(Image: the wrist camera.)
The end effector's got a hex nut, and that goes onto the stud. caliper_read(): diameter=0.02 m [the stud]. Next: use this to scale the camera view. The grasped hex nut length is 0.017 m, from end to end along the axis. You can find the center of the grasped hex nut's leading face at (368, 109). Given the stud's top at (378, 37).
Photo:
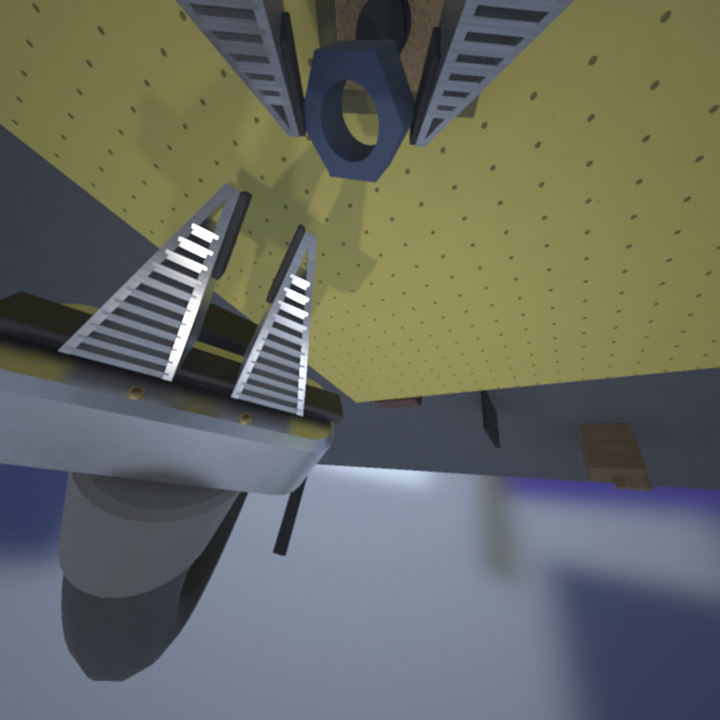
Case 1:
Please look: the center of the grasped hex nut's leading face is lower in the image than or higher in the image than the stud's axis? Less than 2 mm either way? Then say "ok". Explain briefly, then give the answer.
Leading end at (368, 109), stud at (378, 37)
Gap along the axis ≈ 36.3 mm
Pushed straight on, it lands at (381, 83)
Its miss has a component of 46.3 px down in the image
Scale that way ≈ 3.59 px/mm
Offset = 46.3 / 3.59 = 12.9 mm
=> Lower
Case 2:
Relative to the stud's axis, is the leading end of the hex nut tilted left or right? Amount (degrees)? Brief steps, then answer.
Leading end at (368, 109)
10 mm back along its center line: (357, 118)
If it were straight, that would be at (363, 118)
The difference has a component of 6.0 px left
At about 2.89 px/mm, that's 6.0 / 2.89 = 2.1 mm
Its tail end leans asin(2.1 / 10) = 12° that way, so its leading end points right
=> 12 degrees right
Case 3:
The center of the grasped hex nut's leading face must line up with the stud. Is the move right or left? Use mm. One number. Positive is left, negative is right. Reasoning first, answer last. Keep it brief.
Leading end at (368, 109), stud at (378, 37)
Gap along the axis ≈ 36.3 mm
Pushed straight on, it lands at (381, 83)
Its miss has a component of 4.7 px right
Scale that way ≈ 2.38 px/mm
Offset = 4.7 / 2.38 = 2.0 mm
=> 2.0
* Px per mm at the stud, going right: 2.5
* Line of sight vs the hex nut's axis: 25 degrees
